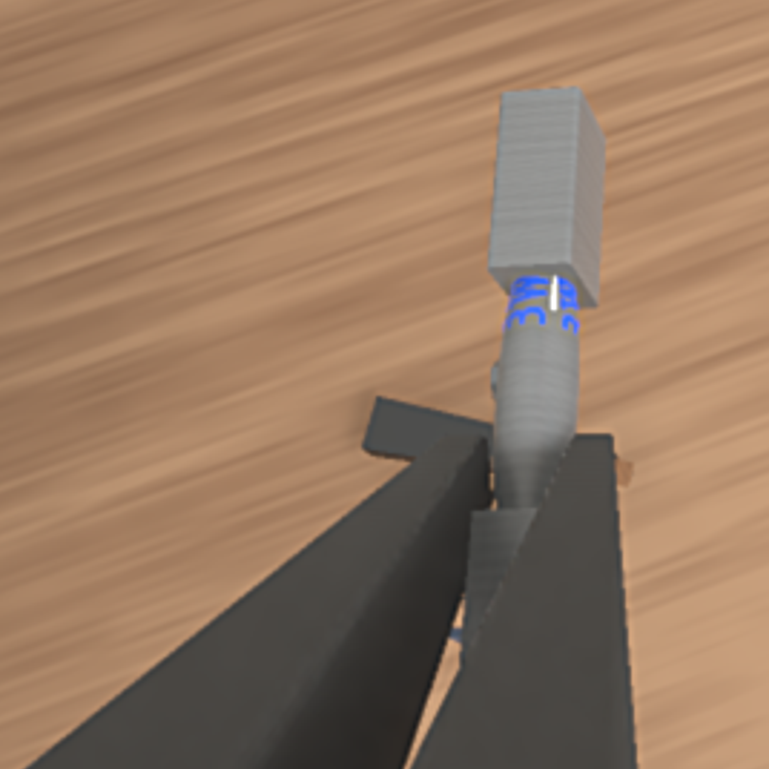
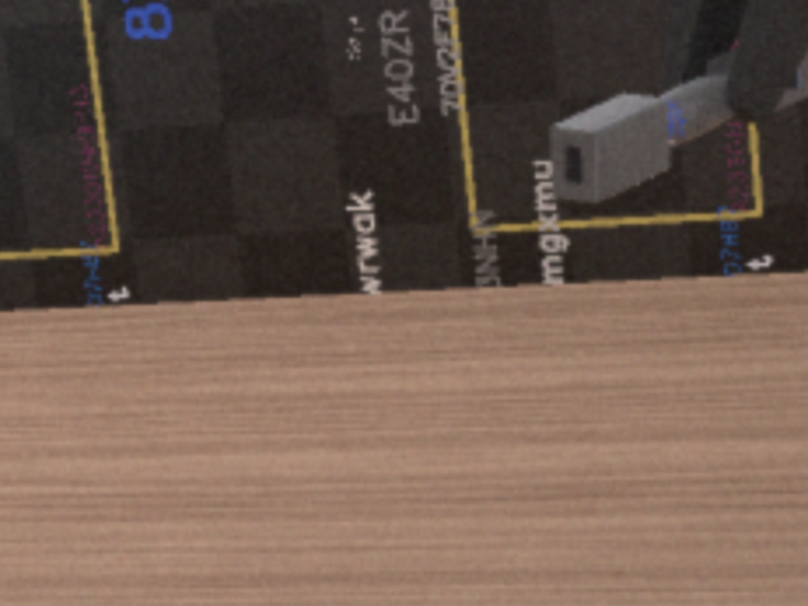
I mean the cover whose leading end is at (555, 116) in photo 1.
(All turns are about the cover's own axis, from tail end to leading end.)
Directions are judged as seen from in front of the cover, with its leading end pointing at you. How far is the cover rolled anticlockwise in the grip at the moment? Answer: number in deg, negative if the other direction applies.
-6.2
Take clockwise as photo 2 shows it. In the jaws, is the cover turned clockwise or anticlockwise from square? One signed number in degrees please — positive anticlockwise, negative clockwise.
-6.2
